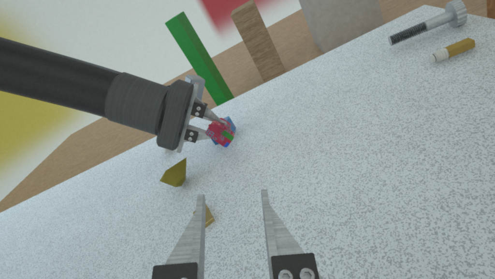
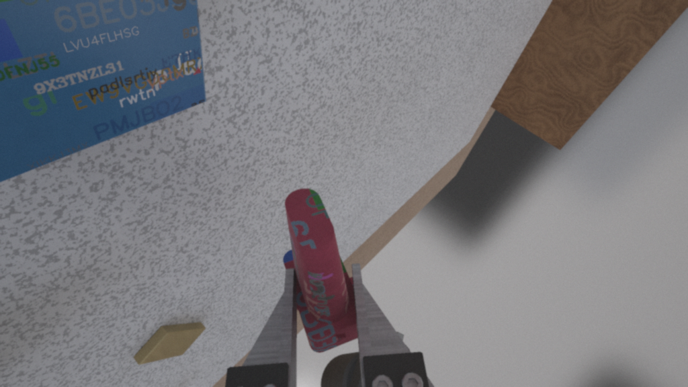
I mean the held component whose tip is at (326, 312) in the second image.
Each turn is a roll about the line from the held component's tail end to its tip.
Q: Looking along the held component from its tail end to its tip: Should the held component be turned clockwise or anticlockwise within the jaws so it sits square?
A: Clockwise
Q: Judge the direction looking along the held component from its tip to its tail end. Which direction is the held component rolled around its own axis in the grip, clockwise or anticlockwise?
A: Clockwise
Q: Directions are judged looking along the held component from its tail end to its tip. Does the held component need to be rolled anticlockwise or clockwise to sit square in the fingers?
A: Clockwise
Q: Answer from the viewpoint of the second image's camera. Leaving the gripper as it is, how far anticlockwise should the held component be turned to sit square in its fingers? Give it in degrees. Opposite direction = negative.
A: -17
